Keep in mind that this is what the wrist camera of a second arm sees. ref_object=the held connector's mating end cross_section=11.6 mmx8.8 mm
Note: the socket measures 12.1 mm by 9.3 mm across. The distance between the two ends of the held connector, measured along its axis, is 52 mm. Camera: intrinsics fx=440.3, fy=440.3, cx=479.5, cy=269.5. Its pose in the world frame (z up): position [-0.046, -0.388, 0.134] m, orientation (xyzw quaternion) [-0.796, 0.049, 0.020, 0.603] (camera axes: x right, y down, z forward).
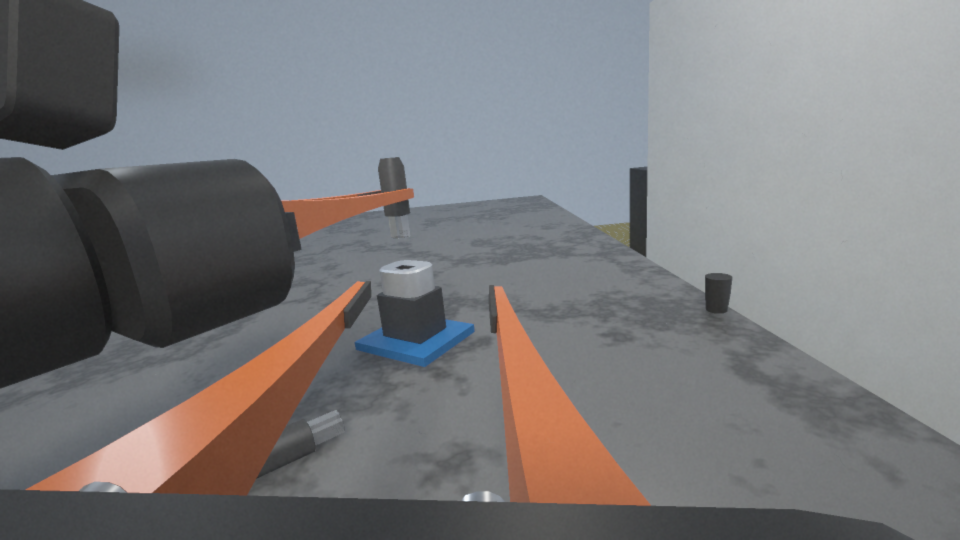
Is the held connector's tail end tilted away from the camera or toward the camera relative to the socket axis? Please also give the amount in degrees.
0 degrees
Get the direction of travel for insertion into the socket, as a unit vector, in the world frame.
[0.00, 0.00, -1.00]
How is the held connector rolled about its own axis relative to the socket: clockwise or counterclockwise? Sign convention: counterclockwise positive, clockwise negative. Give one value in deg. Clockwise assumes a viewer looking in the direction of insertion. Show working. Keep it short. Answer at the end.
Across its bottom, its midline runs from (394, 236) to (407, 237)
Matched to the socket, that would run from (394, 236) to (407, 237)
So it's rolled about 0°
Final answer: 0
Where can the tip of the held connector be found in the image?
(400, 236)
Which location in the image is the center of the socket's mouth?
(405, 267)
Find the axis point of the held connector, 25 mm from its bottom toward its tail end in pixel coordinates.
(395, 199)
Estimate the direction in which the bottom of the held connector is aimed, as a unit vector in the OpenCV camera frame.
[0.09, 0.96, 0.27]
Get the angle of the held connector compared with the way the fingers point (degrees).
90
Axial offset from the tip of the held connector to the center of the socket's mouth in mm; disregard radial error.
21.4 mm
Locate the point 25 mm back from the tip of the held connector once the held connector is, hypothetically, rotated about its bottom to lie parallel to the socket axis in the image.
(395, 200)
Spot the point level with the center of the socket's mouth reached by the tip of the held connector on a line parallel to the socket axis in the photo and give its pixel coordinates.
(405, 267)
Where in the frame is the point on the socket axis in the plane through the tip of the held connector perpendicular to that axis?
(400, 236)
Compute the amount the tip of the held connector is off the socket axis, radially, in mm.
0.1
